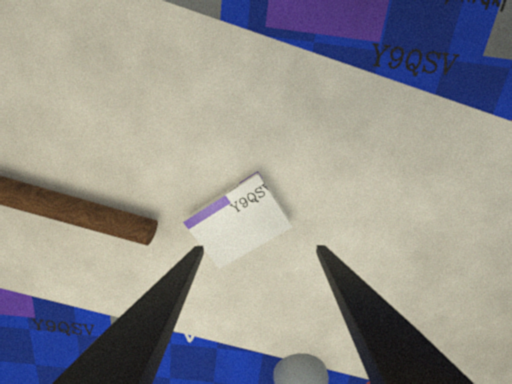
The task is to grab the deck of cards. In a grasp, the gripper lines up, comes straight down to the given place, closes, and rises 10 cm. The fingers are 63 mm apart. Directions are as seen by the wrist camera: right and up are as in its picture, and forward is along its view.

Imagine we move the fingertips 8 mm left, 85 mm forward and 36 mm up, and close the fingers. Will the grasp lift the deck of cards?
No.

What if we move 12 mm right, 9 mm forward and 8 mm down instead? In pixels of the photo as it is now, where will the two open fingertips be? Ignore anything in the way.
[227, 259] and [332, 258]

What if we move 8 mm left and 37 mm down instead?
[188, 315] and [301, 315]

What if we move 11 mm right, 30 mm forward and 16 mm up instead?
[228, 215] and [320, 214]

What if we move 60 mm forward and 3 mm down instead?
[219, 235] and [297, 235]

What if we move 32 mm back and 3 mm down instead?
[187, 274] and [334, 273]

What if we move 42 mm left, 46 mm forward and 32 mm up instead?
[160, 192] and [244, 192]

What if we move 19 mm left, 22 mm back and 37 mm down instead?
[152, 339] and [286, 339]
